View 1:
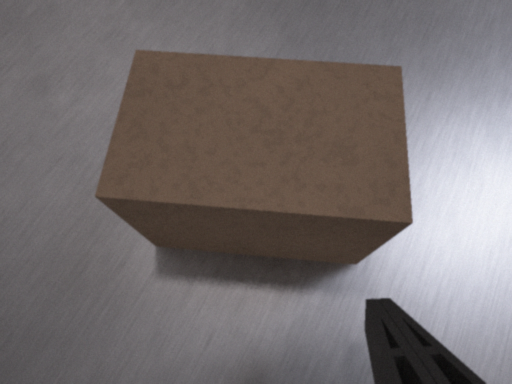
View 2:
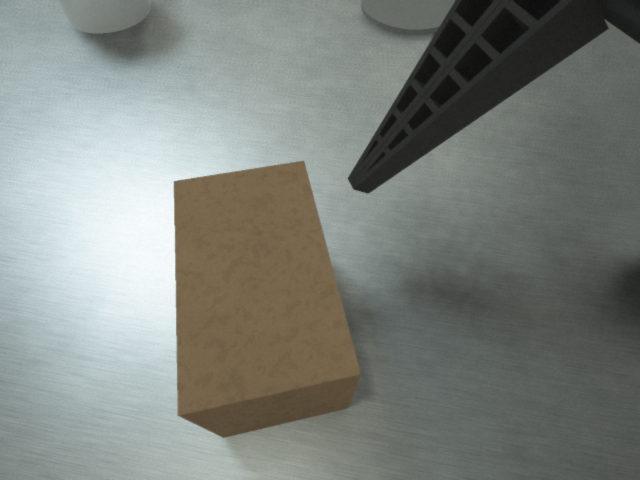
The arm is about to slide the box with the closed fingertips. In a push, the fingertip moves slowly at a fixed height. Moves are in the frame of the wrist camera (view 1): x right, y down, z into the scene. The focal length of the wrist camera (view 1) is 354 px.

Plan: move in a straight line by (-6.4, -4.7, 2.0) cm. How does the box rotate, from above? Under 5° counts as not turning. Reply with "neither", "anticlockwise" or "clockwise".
clockwise

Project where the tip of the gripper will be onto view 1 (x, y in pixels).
(171, 157)

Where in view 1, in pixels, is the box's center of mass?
(259, 170)

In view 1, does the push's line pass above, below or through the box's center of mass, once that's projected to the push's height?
Below it

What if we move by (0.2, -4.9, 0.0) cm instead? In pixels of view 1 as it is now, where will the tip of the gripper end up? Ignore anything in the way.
(382, 144)

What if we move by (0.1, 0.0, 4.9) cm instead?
(340, 274)

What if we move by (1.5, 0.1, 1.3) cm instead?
(411, 303)

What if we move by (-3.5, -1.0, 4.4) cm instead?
(254, 251)
